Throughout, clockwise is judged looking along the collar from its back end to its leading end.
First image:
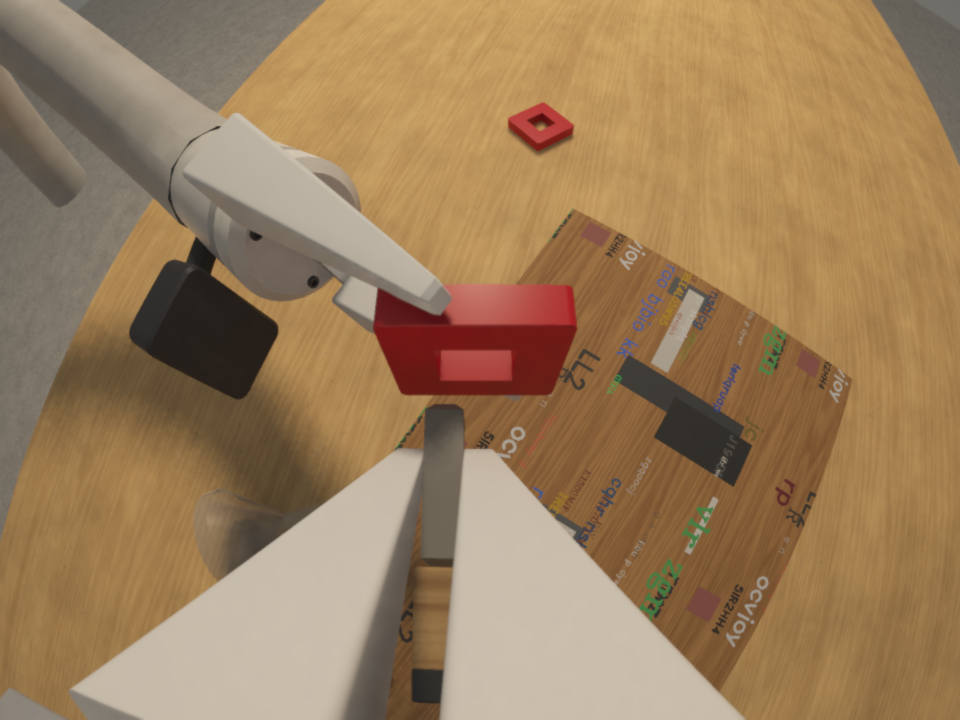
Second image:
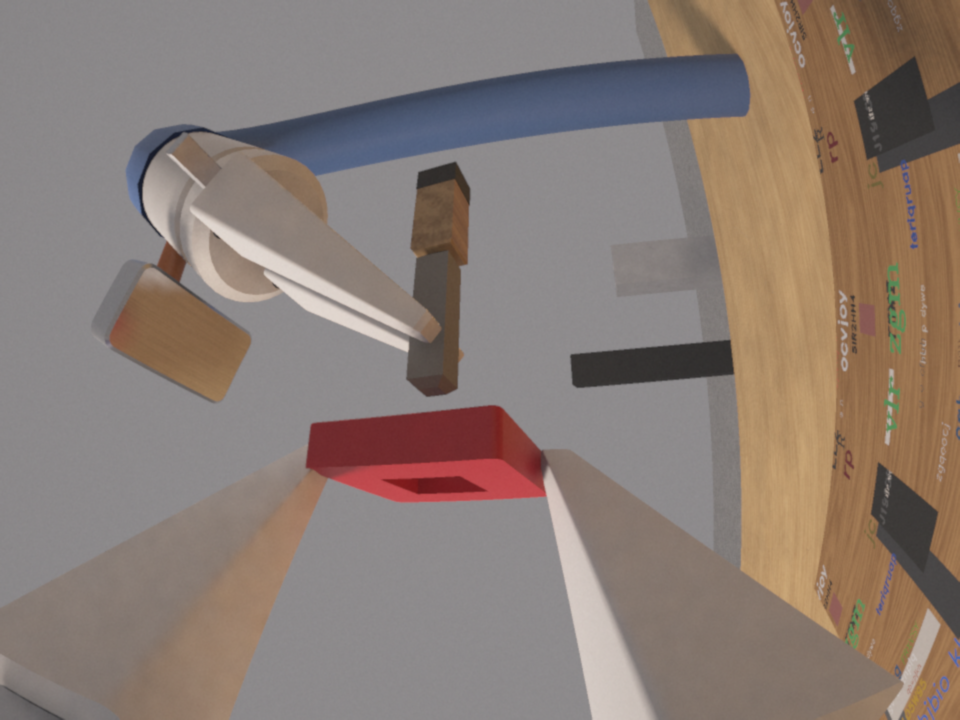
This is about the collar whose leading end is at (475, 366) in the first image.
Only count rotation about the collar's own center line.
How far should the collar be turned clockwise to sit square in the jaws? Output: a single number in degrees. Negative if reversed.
20

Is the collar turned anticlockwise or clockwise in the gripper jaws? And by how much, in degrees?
Anticlockwise, 20°
